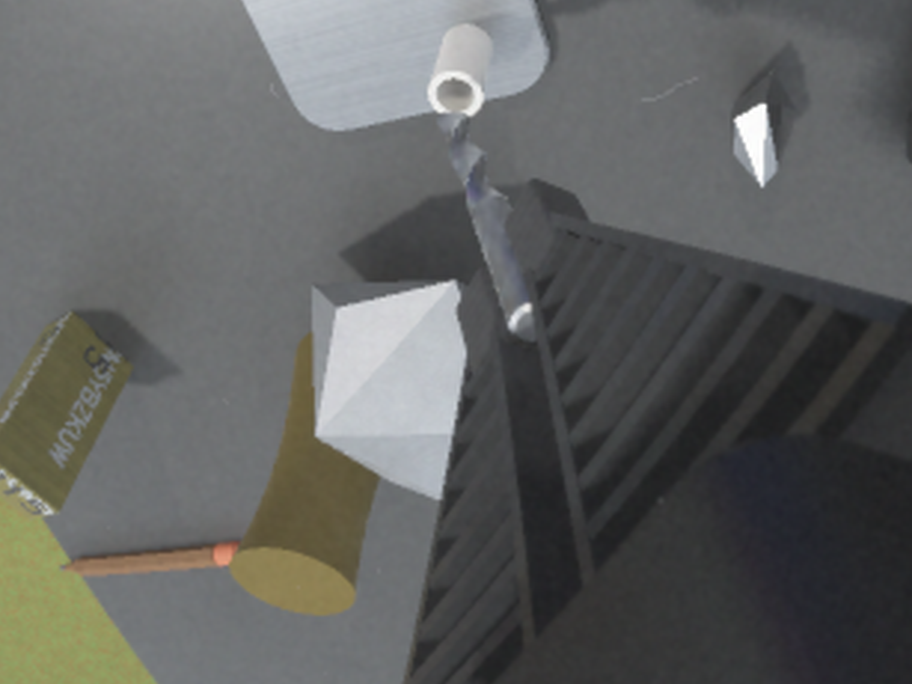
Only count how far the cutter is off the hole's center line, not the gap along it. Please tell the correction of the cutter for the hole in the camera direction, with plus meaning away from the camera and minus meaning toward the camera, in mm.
+1.7 mm
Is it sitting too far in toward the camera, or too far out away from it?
Too far in toward the camera
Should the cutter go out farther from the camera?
Yes
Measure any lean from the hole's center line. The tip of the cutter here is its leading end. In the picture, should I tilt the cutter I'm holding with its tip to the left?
No
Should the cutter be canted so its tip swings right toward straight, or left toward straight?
Right
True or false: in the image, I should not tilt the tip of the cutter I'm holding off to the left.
True
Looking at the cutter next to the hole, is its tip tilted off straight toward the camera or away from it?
Its tip is tilted off away from the camera.
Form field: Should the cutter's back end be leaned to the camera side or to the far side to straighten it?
The back end should be leaned 12.5° to the far side.
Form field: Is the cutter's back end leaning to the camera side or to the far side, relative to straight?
The back end leans 12.5° to the camera side.
